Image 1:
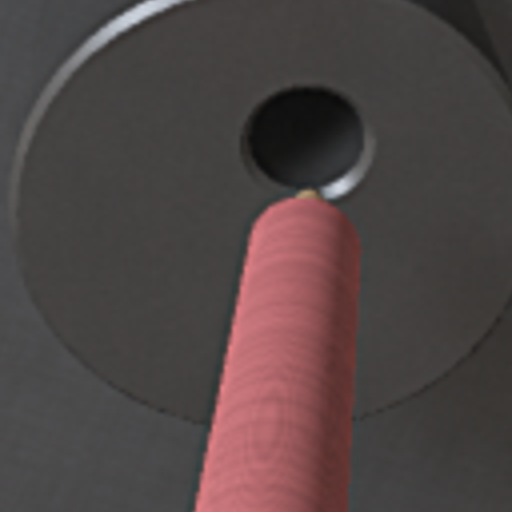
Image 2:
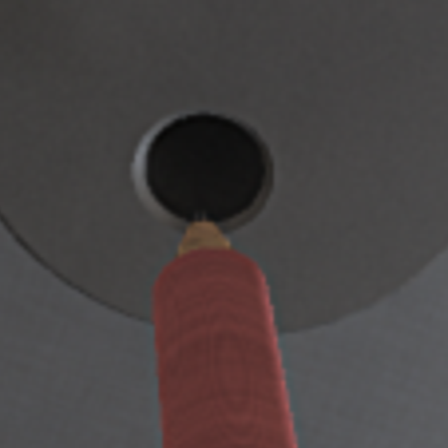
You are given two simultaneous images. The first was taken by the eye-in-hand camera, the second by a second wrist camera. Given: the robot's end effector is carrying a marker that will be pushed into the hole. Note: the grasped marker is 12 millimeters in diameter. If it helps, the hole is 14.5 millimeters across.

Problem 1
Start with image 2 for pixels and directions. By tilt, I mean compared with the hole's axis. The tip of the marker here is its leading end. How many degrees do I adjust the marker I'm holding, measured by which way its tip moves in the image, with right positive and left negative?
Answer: 9°
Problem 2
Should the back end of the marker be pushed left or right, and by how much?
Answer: Left, 9°
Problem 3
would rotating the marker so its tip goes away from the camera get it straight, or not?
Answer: yes
